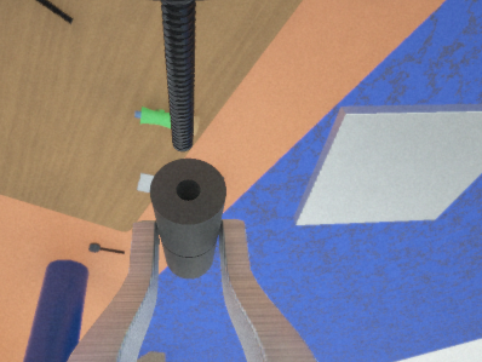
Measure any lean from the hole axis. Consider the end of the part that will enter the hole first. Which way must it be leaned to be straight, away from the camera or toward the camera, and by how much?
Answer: Toward the camera, 2.7°

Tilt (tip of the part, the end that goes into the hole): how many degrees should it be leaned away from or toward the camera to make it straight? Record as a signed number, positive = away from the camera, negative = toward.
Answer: -2.7°

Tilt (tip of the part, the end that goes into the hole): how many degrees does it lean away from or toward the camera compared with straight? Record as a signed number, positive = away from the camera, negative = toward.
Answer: 2.7°

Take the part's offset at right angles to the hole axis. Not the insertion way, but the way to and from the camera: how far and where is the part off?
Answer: 6.6 mm too far from the camera

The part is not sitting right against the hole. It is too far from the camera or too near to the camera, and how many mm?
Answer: Too far from the camera, by 6.6 mm.

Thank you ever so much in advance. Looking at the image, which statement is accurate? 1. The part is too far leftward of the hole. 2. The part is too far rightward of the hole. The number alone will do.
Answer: 1
